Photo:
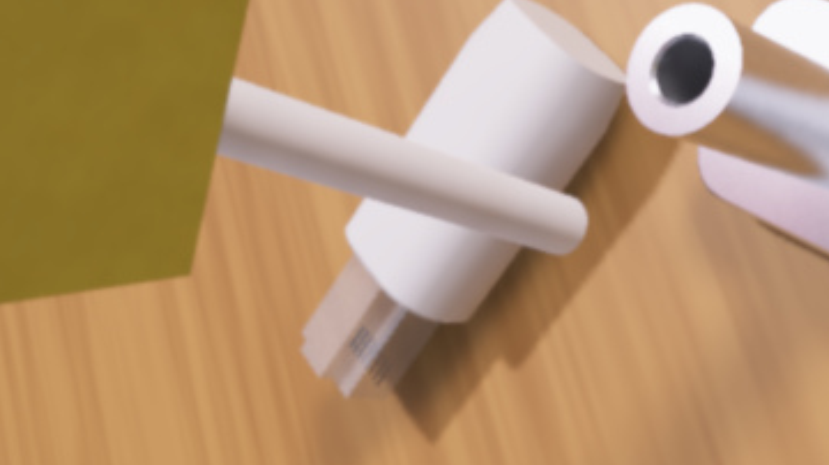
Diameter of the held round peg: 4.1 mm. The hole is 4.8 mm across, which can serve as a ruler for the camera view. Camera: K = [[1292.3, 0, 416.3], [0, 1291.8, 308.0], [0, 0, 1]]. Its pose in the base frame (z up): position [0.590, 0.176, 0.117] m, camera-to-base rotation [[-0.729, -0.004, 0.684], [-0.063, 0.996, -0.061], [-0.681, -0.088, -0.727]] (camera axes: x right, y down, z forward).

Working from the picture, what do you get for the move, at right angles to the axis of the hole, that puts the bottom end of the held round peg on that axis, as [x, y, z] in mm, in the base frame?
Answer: [-4.6, -11.9, 0.0]
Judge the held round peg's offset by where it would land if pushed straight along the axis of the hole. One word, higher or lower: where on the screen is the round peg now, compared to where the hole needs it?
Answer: lower
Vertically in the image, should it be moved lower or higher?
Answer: Higher
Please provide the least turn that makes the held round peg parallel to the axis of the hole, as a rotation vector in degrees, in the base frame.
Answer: [-3, 0, 0]
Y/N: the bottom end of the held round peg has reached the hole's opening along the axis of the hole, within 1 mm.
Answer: no
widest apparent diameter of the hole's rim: 69 px
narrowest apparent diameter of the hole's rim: 55 px
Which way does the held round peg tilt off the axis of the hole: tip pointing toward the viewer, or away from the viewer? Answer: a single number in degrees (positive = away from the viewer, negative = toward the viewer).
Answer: -1.1
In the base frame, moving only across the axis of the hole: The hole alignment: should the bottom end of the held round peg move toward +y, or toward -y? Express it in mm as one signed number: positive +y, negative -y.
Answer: -11.9
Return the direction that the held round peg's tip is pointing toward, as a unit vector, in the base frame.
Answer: [0.00, 0.06, -1.00]
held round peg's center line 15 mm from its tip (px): (415, 178)
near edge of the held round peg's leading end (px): (584, 234)
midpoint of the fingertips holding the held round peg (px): (132, 73)
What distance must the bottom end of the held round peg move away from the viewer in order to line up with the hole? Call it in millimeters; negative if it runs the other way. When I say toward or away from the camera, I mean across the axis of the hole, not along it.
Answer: -0.4
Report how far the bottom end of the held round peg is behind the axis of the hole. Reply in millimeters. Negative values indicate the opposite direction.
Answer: 0.4
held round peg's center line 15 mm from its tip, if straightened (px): (414, 192)
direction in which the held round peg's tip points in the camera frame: [0.68, 0.15, 0.72]
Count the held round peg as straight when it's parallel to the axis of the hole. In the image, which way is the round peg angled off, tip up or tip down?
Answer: Tip down
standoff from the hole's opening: 6.9 mm
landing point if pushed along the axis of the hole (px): (619, 238)
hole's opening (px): (681, 69)
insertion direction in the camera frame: [0.68, 0.09, 0.73]
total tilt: 3.5 deg
